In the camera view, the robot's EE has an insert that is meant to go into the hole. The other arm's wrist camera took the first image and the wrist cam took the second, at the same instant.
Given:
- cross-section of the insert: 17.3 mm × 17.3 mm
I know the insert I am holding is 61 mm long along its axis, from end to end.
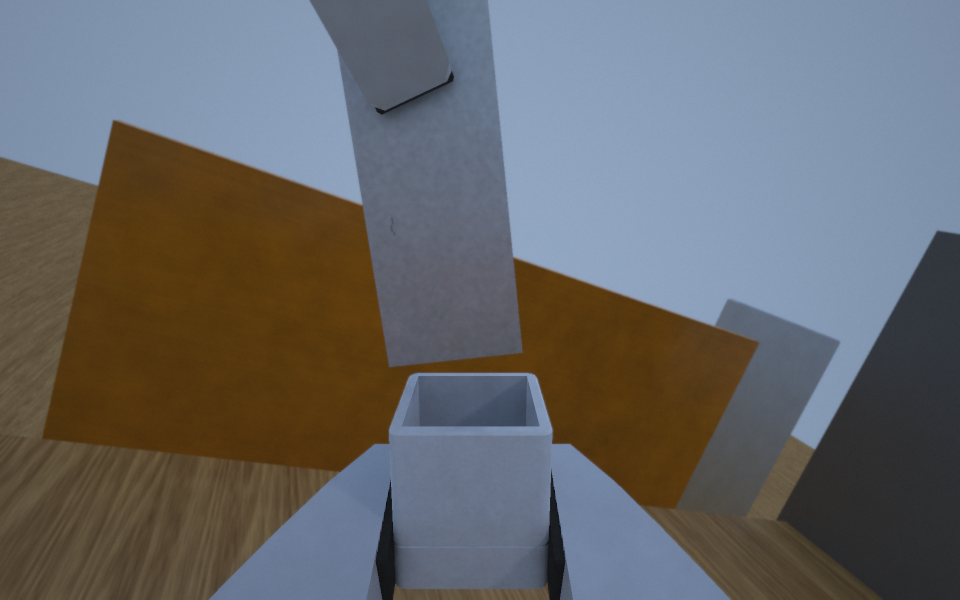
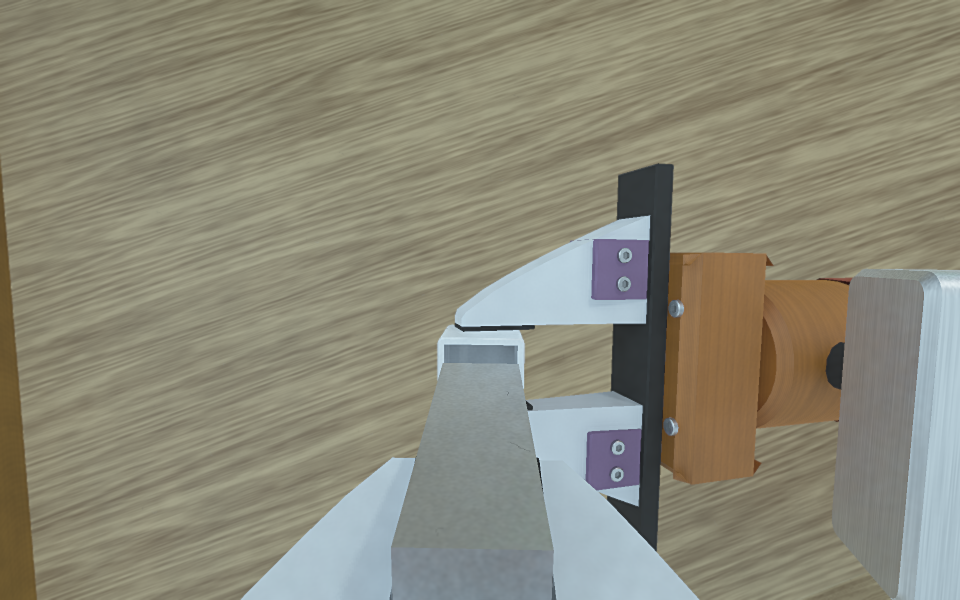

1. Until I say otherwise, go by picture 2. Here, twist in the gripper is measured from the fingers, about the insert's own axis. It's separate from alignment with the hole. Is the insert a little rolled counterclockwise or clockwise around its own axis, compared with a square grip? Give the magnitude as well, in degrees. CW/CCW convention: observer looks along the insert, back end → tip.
0°
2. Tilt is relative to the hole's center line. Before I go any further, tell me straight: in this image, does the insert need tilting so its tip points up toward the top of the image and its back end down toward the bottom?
No
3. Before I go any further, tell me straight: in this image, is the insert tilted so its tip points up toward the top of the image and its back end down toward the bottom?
Yes
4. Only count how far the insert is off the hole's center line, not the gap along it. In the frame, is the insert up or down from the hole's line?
It's down from the line in the frame.
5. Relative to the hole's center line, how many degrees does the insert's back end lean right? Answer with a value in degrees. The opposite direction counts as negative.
0
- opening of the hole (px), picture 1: (471,398)
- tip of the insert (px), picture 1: (458,339)
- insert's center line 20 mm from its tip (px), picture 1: (440,200)
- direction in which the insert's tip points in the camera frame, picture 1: [0.11, 0.97, 0.22]
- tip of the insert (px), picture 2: (480,399)
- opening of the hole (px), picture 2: (480,381)
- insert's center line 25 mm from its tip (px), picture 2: (478,453)
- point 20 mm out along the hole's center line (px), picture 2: (478,404)
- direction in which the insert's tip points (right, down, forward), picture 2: [0.02, -0.20, 0.98]
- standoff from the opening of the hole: 9 mm
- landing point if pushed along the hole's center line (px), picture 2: (481,388)
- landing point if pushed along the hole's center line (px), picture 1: (459,398)
